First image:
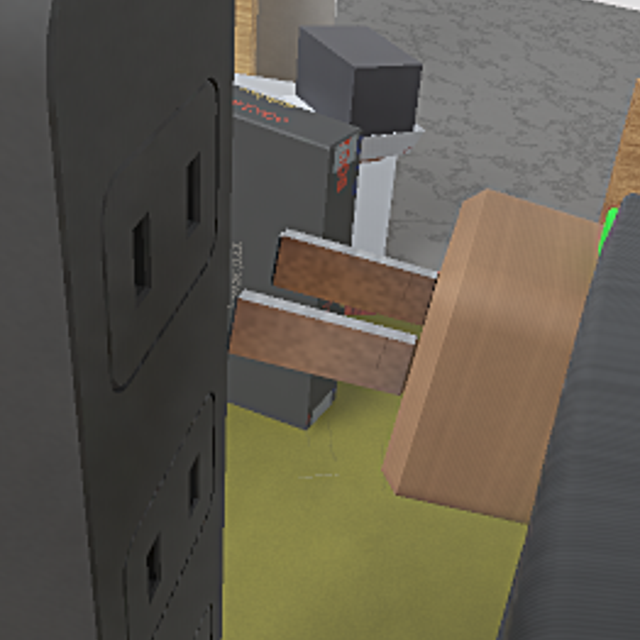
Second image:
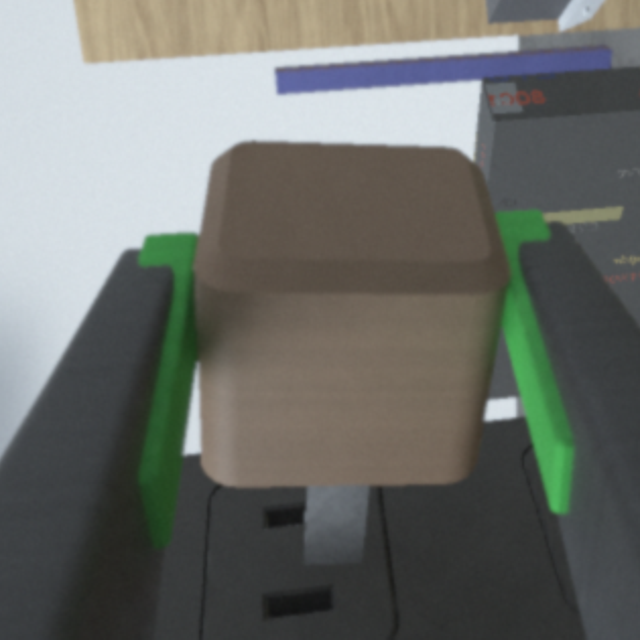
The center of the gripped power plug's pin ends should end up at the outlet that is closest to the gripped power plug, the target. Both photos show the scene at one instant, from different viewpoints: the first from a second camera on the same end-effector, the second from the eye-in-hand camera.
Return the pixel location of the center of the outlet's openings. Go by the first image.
(169, 226)
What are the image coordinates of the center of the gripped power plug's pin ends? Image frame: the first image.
(255, 286)
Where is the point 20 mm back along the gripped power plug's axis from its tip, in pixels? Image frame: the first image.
(455, 340)
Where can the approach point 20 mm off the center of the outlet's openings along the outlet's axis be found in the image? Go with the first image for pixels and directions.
(387, 263)
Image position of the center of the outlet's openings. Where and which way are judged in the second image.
(297, 555)
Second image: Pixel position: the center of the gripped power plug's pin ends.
(331, 512)
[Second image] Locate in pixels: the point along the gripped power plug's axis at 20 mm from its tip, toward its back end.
(340, 387)
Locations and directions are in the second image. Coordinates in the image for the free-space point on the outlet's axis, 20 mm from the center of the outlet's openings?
(284, 434)
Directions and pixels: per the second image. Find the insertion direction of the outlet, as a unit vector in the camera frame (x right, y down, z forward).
[0.01, 0.88, 0.48]
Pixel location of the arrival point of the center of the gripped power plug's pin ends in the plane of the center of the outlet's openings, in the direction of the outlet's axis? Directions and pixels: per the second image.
(335, 558)
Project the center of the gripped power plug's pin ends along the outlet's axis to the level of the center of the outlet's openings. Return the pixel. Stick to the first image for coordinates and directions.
(166, 271)
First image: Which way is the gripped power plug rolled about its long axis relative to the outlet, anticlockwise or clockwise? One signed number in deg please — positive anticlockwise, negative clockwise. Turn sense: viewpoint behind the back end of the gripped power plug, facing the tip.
-2
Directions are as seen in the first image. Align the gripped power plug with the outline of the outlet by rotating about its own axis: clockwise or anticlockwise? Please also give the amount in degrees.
2° anticlockwise
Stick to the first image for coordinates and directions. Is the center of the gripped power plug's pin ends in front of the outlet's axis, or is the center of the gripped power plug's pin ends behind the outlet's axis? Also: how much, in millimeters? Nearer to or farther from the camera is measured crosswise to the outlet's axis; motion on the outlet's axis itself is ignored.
1.6 mm behind
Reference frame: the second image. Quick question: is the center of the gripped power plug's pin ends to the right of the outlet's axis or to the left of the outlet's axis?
right
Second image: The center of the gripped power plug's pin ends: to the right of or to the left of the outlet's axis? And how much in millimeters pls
4.5 mm right
